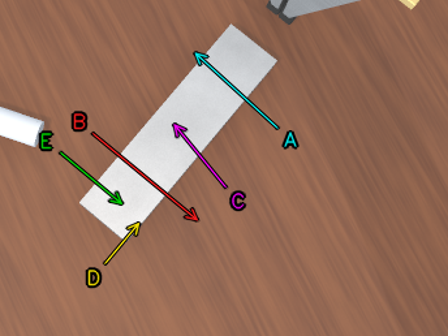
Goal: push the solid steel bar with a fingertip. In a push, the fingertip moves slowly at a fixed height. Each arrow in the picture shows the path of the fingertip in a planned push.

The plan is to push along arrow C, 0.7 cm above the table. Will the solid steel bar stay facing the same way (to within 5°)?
Yes.
